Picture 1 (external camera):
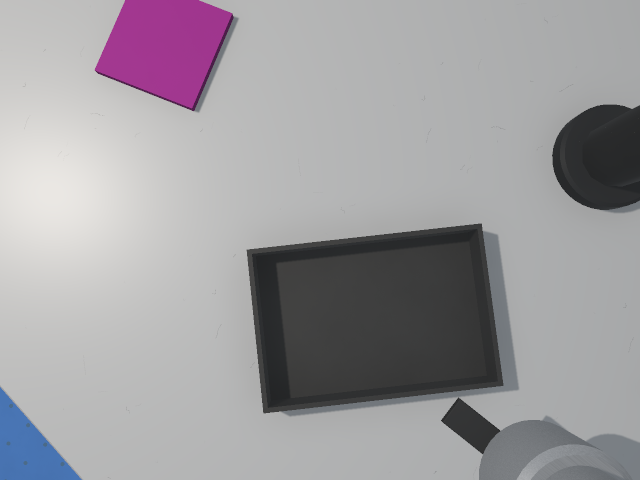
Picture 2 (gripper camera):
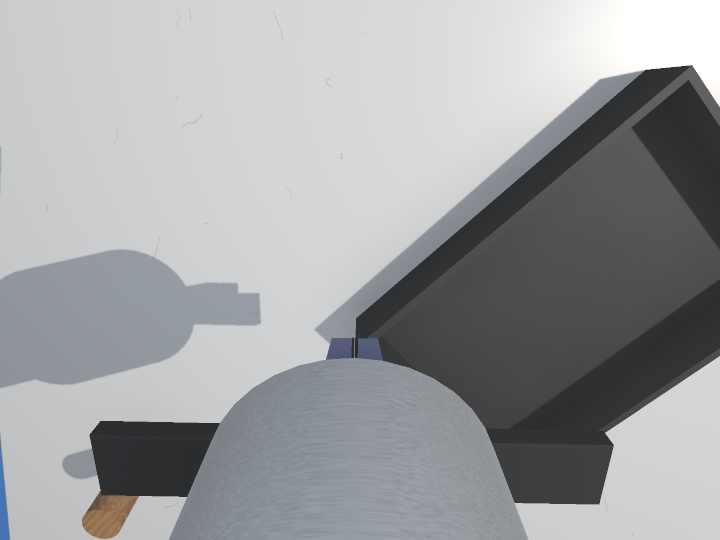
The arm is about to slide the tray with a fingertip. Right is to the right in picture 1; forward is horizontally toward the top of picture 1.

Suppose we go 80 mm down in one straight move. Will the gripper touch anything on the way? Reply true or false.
false
